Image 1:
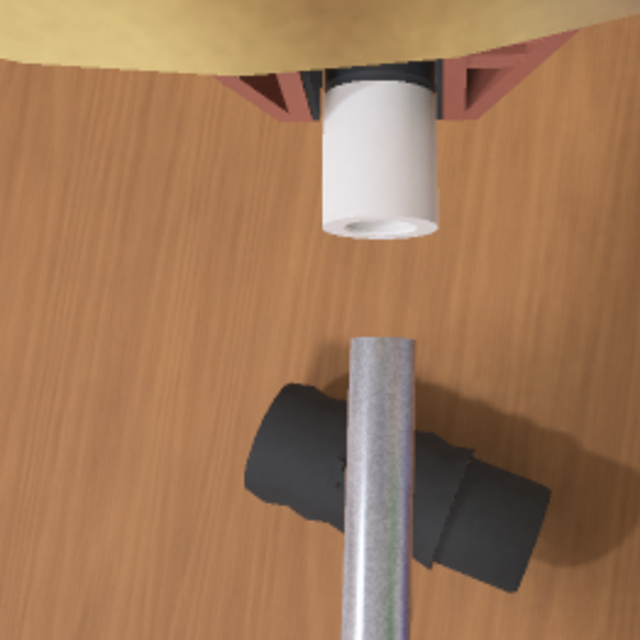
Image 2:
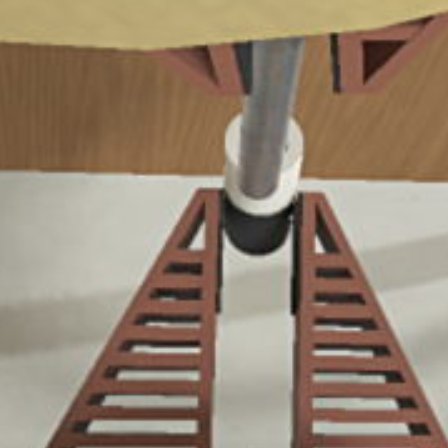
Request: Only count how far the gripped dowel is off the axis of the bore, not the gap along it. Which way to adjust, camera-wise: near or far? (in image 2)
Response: Far.
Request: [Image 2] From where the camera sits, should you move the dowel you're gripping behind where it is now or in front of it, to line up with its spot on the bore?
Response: Behind
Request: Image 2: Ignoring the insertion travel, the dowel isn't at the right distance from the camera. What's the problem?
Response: It's too close to the camera.
